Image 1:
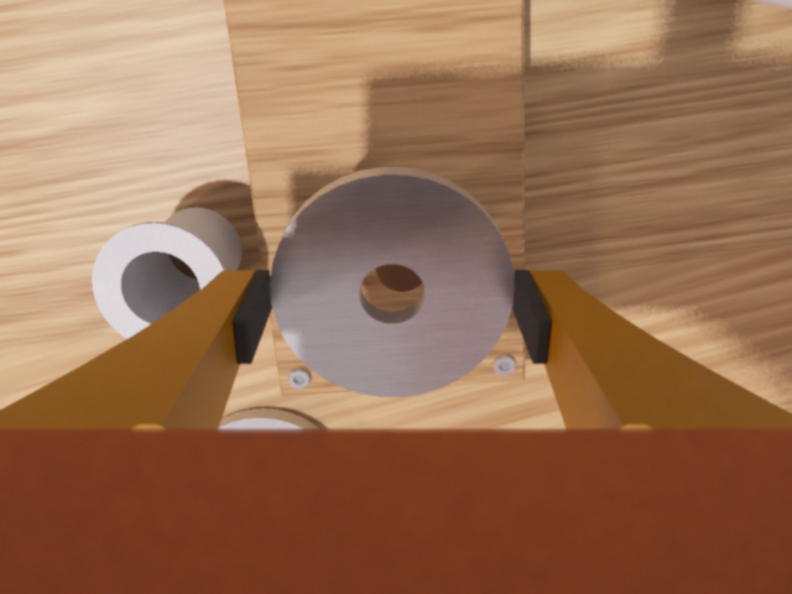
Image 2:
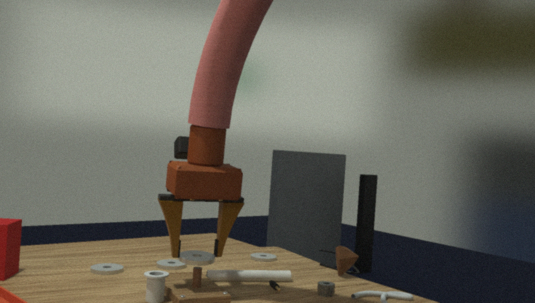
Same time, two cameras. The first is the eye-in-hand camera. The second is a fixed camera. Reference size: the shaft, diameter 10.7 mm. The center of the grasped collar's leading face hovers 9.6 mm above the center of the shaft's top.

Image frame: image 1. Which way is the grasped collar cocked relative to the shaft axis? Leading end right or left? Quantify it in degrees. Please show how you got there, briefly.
Leading end at (392, 282)
10 mm back along its center line: (392, 305)
If it were straight, that would be at (392, 301)
The difference has a component of 0.0 px left
At about 5.79 px/mm, that's 0.0 / 5.79 = 0.0 mm
Its tail end leans asin(0.0 / 10) = 0° that way
=> 0°

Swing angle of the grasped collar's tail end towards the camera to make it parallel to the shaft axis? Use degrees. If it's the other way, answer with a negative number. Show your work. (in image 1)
If it were straight, the grasped collar would be seen about 19° from end-on
It's seen about 23° from end-on
Its tail end leans 23 - 19 = 4° farther from the camera, so its leading end points closer to the camera
=> +4

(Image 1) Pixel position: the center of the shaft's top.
(402, 266)

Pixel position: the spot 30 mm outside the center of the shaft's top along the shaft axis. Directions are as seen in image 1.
(404, 324)

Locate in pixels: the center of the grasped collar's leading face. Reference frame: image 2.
(196, 259)

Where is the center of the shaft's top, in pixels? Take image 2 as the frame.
(197, 267)

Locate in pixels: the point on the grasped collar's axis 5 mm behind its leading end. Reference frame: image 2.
(197, 255)

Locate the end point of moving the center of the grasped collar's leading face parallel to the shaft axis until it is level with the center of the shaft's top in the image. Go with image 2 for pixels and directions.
(196, 267)

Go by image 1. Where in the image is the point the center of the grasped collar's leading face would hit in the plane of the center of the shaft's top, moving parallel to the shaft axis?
(392, 267)

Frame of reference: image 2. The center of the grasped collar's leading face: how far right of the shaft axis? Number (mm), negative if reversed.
-1.9

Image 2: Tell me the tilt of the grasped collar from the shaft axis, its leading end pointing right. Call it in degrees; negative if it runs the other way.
-1
